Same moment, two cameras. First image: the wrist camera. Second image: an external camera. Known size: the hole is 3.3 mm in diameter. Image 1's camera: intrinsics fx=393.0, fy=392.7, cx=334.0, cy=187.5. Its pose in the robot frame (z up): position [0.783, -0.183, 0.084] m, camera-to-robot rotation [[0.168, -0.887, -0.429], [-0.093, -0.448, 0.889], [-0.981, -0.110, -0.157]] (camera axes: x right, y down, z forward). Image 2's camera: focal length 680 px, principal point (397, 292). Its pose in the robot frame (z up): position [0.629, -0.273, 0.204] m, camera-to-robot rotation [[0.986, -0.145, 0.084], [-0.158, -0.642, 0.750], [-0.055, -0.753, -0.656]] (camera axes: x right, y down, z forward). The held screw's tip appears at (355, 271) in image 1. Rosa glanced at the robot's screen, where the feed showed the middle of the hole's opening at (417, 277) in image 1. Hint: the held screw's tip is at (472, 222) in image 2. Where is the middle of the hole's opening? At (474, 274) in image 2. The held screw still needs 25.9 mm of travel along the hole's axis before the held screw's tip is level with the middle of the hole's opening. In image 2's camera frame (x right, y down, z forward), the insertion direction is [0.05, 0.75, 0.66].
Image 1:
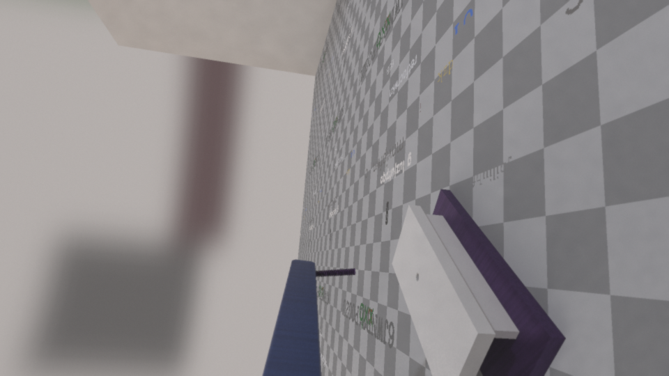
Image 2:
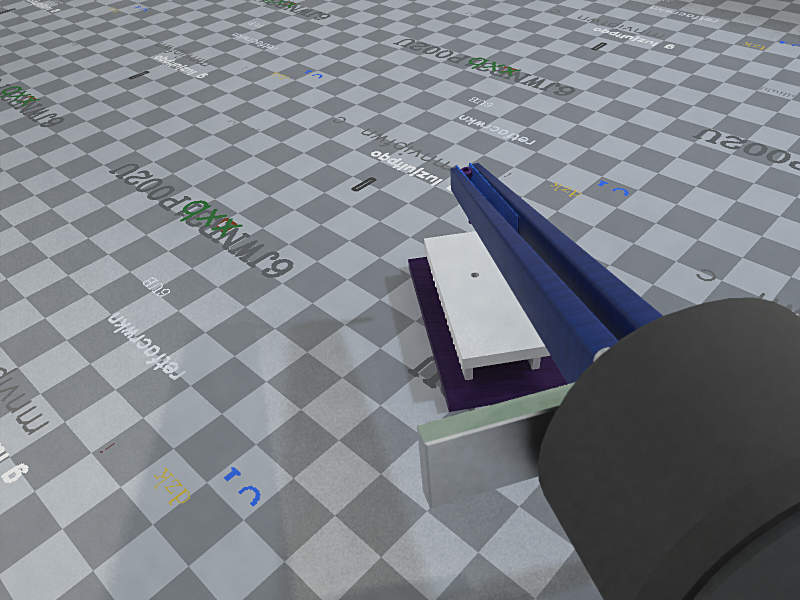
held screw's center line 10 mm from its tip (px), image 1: (330, 273)
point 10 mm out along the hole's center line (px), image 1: (394, 275)
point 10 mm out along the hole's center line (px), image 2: (475, 255)
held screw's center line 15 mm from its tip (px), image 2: (468, 191)
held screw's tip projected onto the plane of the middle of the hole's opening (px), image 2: (471, 272)
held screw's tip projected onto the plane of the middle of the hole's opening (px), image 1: (415, 276)
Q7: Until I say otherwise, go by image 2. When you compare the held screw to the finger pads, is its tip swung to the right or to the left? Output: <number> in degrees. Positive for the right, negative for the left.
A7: 8
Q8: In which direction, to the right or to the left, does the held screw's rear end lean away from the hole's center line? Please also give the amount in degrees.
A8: 6 degrees left
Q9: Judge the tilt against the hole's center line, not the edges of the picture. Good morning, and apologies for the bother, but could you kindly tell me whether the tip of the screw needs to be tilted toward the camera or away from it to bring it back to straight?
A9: Toward
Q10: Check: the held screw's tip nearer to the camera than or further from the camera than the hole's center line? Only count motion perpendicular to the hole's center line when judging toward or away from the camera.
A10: further
